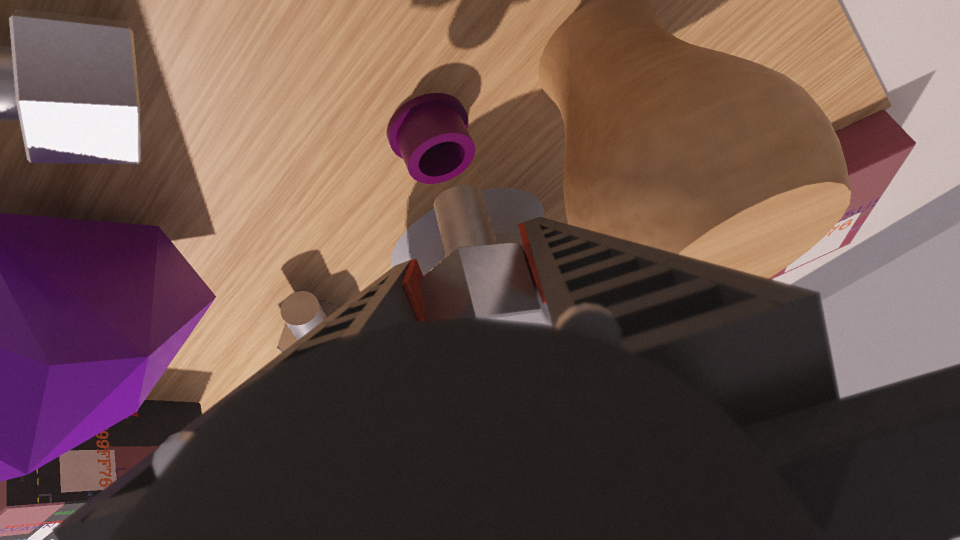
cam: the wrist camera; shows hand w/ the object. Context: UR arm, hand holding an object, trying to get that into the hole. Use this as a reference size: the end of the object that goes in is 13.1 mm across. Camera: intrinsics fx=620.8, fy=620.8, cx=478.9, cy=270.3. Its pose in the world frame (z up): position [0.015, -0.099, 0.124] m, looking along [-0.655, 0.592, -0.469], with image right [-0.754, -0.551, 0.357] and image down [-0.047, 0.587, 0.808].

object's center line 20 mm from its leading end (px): [476, 266]
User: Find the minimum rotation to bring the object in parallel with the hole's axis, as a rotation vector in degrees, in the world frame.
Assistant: [5, -5, 0]
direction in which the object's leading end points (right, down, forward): [-0.23, -0.85, 0.47]
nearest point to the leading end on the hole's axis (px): [465, 210]
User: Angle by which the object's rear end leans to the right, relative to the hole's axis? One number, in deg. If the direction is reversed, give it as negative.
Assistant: -8
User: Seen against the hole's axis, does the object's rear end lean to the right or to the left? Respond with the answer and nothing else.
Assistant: left
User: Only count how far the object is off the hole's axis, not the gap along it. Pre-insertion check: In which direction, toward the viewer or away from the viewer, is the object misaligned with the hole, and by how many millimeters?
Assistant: Toward the viewer, 5.3 mm
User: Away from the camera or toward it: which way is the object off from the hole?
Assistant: toward
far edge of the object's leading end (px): [464, 214]
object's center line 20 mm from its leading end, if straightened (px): [486, 263]
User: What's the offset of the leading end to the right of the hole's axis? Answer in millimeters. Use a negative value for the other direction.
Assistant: -0.6
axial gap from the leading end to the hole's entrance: 18.7 mm
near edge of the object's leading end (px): [452, 187]
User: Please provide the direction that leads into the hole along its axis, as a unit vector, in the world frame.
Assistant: [0.00, 0.00, -1.00]
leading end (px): [458, 201]
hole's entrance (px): [442, 159]
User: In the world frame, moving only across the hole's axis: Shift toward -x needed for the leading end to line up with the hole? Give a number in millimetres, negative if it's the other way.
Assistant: +4.4
